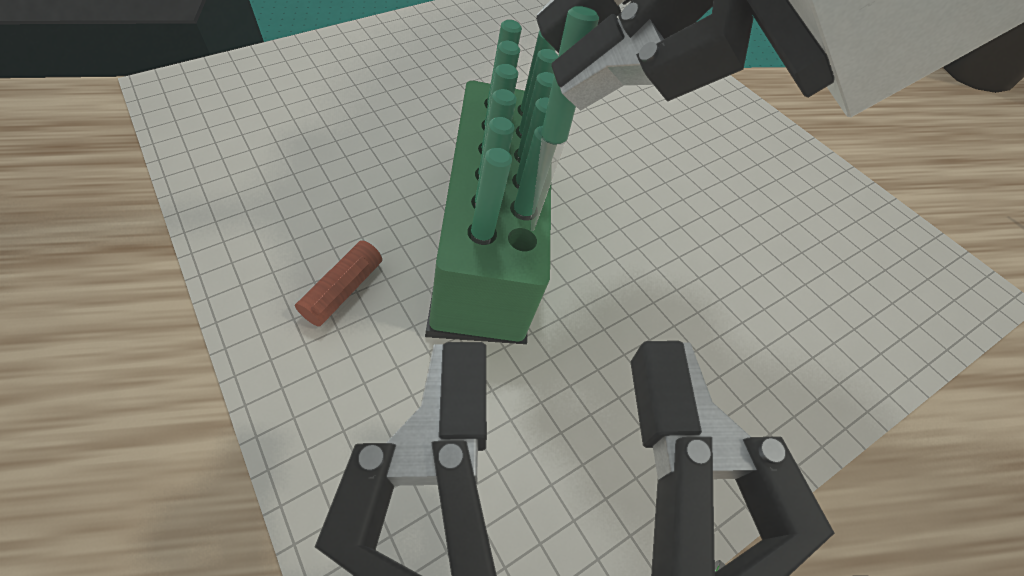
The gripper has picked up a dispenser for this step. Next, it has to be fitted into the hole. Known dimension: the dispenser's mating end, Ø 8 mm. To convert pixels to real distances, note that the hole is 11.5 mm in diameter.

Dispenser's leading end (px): (532, 229)
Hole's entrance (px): (522, 239)
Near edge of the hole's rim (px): (518, 250)
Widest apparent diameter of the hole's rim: 30 px
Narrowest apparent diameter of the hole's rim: 22 px
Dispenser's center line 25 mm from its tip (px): (545, 174)
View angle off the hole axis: 41°
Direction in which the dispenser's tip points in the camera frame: [-0.16, 0.69, 0.71]
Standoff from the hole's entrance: 5.3 mm
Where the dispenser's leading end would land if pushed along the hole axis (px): (529, 238)
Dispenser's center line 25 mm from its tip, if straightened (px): (547, 182)
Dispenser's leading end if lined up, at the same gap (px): (525, 230)
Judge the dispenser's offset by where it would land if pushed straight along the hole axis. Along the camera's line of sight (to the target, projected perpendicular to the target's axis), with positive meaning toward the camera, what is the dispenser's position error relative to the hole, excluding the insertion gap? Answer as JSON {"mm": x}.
{"mm": -1.5}
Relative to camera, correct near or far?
Near
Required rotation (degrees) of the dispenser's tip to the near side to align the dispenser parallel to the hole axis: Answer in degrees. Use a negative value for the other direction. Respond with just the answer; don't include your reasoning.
-9
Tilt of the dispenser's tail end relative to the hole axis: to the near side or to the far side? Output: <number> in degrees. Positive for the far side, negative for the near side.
9
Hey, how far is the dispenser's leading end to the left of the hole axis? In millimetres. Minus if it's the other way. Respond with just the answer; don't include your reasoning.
-2.3
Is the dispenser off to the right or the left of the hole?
It's off to the right.
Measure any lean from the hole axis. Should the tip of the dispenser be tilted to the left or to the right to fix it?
The tip should be tilted to the left.
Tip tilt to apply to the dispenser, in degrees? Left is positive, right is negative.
+4°
